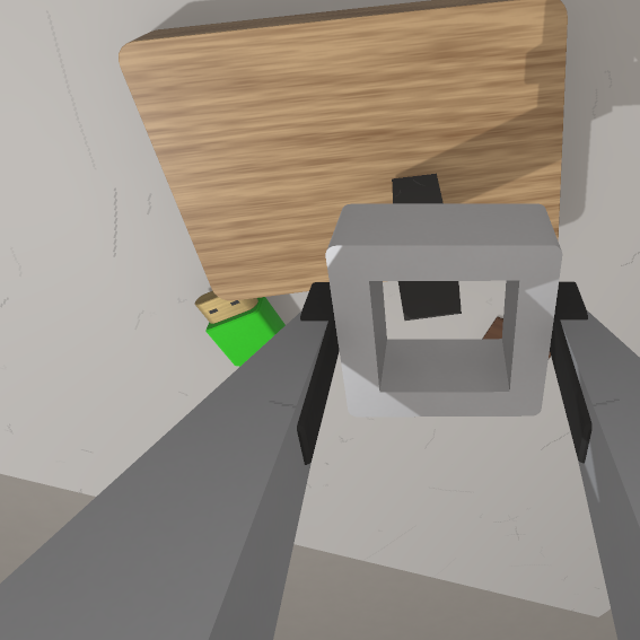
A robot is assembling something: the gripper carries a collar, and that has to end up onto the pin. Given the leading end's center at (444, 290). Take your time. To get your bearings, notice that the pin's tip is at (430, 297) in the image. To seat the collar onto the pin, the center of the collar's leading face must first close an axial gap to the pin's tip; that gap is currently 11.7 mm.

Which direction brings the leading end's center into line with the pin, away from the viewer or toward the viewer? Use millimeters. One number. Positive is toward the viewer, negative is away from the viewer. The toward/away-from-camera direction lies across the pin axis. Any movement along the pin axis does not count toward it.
-9.2

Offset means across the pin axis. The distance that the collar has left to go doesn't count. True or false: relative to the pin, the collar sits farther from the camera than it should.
False

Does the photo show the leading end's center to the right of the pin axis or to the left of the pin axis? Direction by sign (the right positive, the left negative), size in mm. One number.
3.1

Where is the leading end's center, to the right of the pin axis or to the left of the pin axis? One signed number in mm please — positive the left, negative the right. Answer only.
-3.1
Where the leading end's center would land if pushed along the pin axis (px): (439, 261)

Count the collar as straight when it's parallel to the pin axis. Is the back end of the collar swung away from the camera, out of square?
No

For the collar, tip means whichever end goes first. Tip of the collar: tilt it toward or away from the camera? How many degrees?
Toward, 2°
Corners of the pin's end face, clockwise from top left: (404, 281), (451, 275), (455, 313), (410, 318)

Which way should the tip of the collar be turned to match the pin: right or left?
Left

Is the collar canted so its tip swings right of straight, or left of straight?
Right
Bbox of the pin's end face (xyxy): [404, 275, 455, 318]
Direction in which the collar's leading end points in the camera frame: [-0.01, -0.57, 0.82]

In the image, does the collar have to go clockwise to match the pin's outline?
No.

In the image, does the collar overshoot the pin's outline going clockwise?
Yes.
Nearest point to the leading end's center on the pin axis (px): (434, 328)
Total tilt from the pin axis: 6°
